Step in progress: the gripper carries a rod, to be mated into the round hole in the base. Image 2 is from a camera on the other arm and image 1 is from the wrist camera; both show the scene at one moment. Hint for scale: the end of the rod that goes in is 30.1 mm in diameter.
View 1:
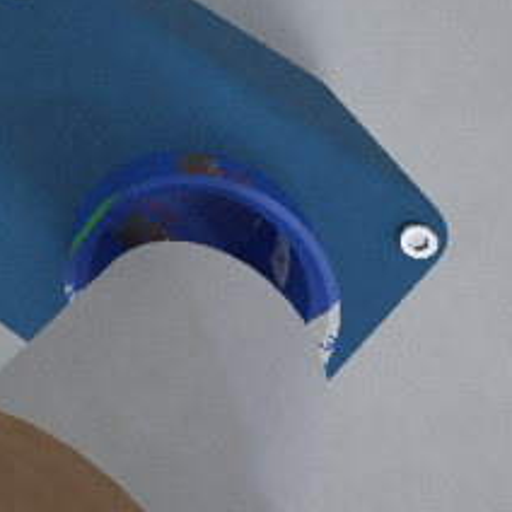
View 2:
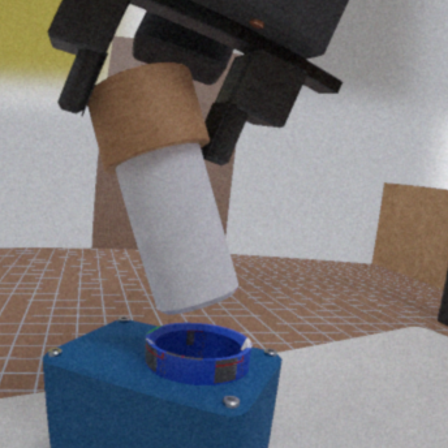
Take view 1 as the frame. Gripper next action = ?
Tilt the rod's rear end 19° right and 12° away from the camera, pivoting on its leading end. Shift the rod 0.7 mm right and 1.0 mm away from the camera. Then slide it straight in.

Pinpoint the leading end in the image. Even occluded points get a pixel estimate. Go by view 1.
(201, 354)

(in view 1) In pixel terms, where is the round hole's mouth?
(196, 298)

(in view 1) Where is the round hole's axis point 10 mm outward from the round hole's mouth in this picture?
(205, 341)

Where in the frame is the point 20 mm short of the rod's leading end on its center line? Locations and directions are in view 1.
(154, 435)

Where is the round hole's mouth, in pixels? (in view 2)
(199, 339)

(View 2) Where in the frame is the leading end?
(199, 301)

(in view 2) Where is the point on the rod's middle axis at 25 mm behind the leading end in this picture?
(179, 233)

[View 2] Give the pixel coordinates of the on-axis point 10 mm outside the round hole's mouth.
(201, 313)

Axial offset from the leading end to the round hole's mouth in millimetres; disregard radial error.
14.0 mm

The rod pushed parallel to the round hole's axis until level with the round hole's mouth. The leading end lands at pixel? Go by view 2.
(196, 338)

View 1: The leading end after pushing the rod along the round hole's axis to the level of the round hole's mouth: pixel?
(190, 292)

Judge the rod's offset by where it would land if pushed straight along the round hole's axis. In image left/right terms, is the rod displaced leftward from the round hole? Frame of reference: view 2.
Yes

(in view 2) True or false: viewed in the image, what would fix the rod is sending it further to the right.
True
